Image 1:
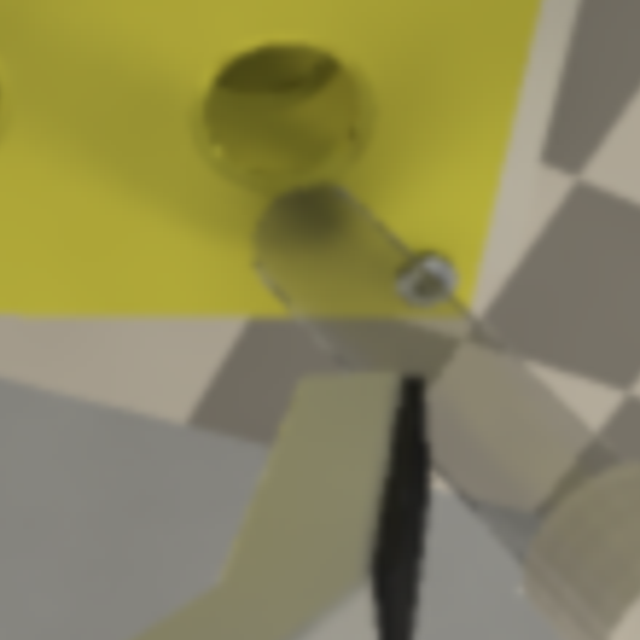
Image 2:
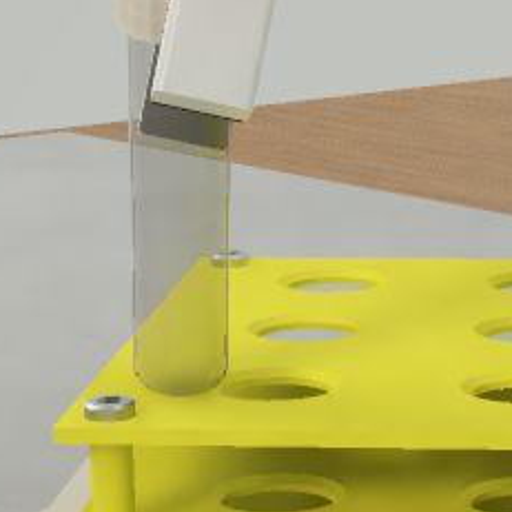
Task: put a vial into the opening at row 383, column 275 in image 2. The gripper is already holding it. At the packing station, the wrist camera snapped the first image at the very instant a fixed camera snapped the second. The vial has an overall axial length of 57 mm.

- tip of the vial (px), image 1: [303, 233]
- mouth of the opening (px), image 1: [285, 117]
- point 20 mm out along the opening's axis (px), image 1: [323, 254]
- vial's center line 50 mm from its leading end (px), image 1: [622, 563]
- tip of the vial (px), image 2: [180, 372]
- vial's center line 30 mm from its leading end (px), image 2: [179, 153]
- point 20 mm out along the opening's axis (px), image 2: [272, 221]
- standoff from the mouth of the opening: 0.2 cm
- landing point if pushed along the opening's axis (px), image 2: [181, 387]
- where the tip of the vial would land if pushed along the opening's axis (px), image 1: [300, 221]

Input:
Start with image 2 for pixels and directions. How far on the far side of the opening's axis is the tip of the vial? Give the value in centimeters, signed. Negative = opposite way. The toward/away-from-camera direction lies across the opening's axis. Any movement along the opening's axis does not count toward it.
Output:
-0.1

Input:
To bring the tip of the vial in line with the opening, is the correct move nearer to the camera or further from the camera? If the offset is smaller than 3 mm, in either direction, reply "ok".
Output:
ok

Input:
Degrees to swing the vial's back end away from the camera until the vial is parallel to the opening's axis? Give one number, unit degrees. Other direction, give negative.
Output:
19

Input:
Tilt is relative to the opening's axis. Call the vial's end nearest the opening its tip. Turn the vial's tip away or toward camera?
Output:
toward

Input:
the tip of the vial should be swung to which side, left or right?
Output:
right

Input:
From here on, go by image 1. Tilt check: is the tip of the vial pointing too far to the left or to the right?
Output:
left
